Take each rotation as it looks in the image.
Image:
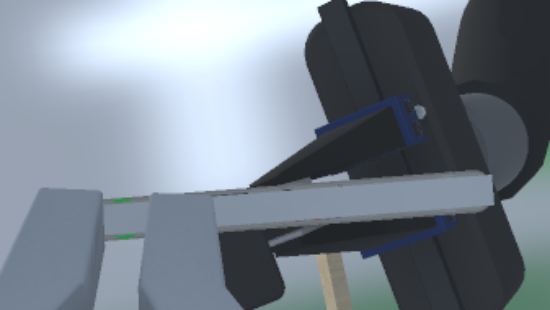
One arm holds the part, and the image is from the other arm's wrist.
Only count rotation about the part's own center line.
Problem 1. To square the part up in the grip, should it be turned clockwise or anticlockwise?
anticlockwise
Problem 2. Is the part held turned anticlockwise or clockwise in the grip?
clockwise
